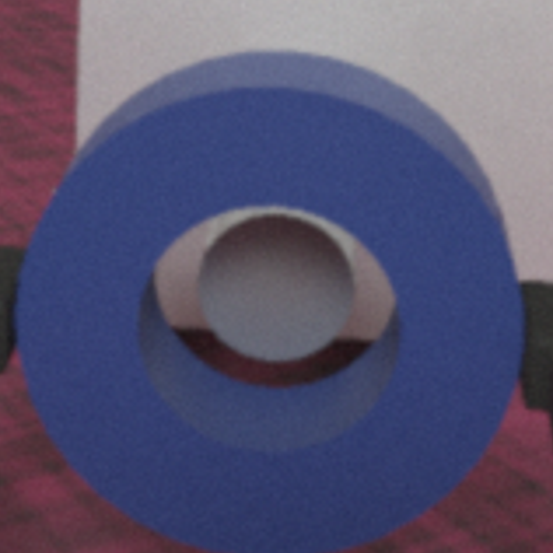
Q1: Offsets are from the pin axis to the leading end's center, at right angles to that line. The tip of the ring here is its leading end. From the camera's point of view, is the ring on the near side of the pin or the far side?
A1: The near side.
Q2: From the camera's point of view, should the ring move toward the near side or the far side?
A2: Toward the far side.
